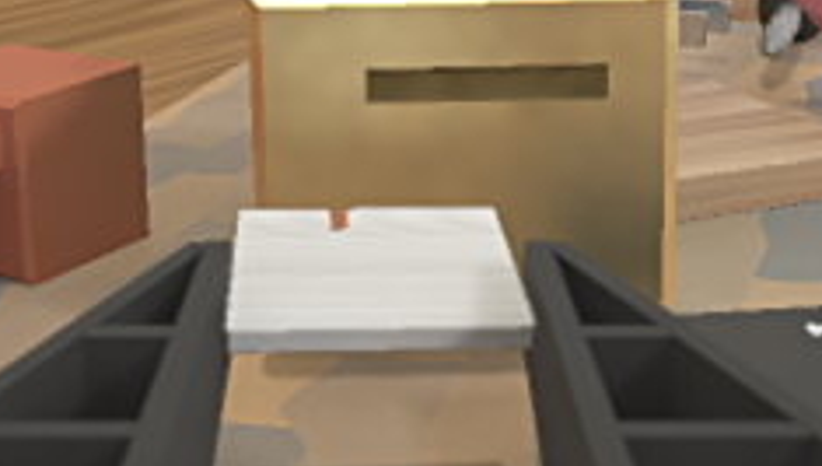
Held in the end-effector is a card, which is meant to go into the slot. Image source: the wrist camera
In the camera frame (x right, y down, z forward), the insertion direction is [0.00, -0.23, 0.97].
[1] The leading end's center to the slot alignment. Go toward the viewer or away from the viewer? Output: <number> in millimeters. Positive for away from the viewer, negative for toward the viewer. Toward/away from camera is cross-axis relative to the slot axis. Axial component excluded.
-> -6
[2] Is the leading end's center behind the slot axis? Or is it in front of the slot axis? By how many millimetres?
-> 6 mm behind
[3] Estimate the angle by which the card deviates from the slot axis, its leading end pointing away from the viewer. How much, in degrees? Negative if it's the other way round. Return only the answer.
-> 1
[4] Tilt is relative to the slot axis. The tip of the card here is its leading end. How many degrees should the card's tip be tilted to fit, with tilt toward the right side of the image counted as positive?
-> 3°
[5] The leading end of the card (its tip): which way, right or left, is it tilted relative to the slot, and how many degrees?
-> Left, 3°
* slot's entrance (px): [486, 83]
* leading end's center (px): [366, 219]
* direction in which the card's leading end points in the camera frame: [-0.04, -0.20, 0.98]
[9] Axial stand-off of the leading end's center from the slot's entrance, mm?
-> Hard to tell from nearly end-on: about 7 to 27 mm. A side view would settle it.
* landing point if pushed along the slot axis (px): [367, 152]
